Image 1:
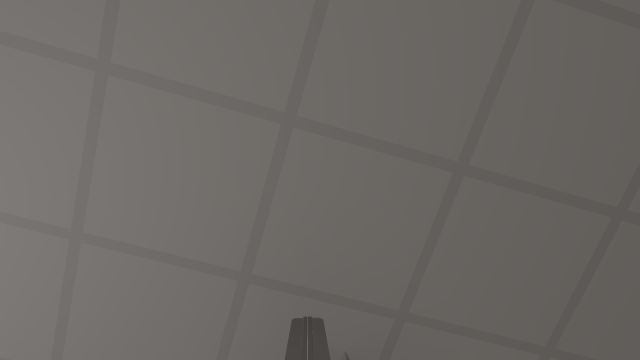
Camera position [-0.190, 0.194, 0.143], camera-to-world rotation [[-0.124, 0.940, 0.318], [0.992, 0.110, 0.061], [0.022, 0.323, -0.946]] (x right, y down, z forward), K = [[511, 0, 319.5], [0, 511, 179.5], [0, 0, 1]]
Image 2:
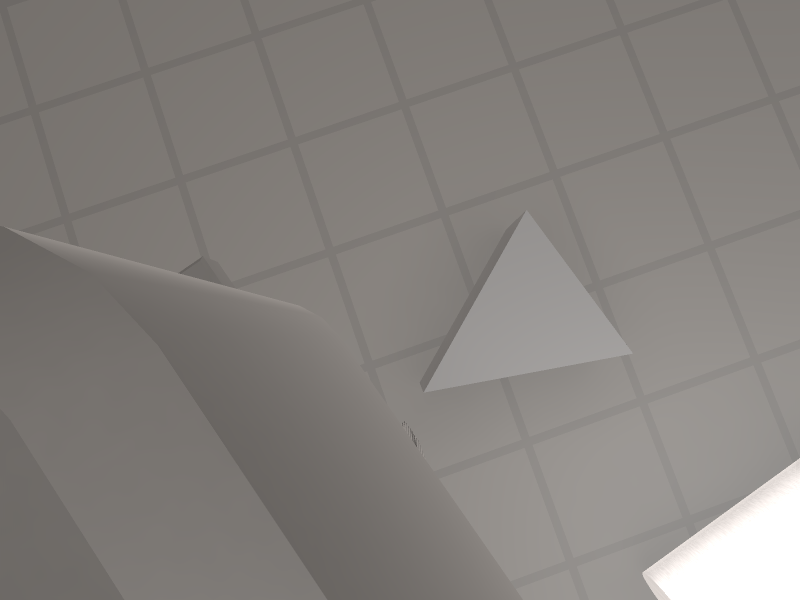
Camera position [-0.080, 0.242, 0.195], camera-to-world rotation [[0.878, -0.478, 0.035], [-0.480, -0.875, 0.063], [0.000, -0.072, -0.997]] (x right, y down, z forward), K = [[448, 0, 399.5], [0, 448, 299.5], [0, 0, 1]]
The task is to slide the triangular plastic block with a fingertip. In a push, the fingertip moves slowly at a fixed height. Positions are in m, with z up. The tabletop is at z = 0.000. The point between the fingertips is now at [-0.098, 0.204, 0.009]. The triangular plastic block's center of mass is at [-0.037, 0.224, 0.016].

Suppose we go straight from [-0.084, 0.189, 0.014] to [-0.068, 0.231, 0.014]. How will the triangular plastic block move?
It slides, and turns clockwise by about 25° (seen from above).
